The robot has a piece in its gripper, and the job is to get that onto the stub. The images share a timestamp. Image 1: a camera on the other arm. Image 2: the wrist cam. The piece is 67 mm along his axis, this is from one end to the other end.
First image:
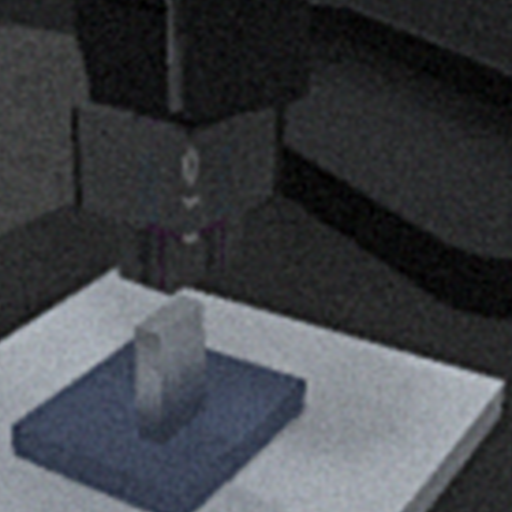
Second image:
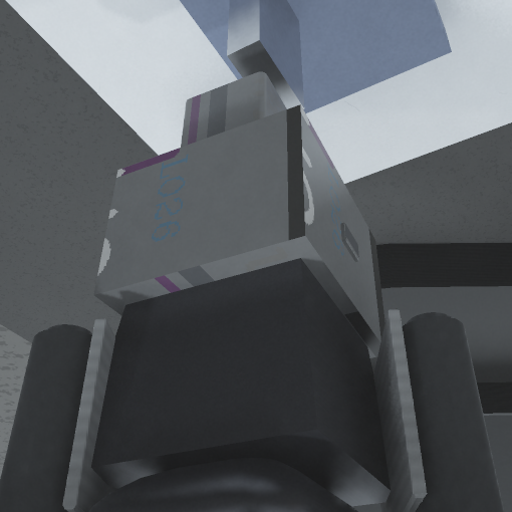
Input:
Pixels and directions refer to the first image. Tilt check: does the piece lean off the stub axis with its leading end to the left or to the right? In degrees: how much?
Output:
1° left
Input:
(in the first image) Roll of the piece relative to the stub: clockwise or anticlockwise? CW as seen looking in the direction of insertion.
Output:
Clockwise
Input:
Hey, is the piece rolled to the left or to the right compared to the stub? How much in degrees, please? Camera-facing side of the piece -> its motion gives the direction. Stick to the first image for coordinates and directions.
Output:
4° left
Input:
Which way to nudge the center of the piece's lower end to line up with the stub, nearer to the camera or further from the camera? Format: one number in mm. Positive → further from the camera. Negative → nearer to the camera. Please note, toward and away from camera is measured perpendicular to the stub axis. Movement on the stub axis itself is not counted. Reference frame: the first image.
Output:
0.6
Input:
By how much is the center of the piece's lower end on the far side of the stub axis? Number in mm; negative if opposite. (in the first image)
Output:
-0.6
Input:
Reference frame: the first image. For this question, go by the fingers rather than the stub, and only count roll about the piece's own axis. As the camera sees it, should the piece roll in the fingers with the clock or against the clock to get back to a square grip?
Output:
with the clock
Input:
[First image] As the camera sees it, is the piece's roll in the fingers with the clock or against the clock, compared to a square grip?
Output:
against the clock
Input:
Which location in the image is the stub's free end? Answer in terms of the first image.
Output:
(170, 313)
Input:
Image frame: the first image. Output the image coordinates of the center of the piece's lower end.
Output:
(180, 265)
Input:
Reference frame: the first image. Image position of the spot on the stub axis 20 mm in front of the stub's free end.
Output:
(168, 222)
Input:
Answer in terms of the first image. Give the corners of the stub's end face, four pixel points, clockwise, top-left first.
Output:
(134, 326), (179, 294), (204, 301), (159, 334)
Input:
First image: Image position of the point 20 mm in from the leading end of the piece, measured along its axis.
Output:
(180, 169)
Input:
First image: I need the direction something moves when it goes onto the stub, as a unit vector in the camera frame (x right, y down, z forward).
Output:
[0.06, 0.92, 0.40]
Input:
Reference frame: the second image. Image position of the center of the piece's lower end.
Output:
(258, 137)
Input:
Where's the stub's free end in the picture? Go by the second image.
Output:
(267, 83)
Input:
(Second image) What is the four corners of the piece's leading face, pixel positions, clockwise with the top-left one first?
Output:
(183, 99), (264, 68), (323, 171), (253, 193)
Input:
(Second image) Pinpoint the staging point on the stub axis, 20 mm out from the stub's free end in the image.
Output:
(268, 171)
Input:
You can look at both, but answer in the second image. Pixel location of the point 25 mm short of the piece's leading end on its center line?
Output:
(255, 267)
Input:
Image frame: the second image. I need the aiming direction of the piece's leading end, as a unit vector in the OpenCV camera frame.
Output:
[-0.02, -0.83, 0.56]
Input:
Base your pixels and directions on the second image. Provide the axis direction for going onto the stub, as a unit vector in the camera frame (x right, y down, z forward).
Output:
[-0.03, -0.82, 0.57]
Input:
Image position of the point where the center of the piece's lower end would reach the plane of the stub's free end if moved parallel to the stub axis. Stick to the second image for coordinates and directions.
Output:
(258, 92)
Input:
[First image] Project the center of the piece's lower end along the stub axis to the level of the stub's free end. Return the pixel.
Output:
(181, 315)
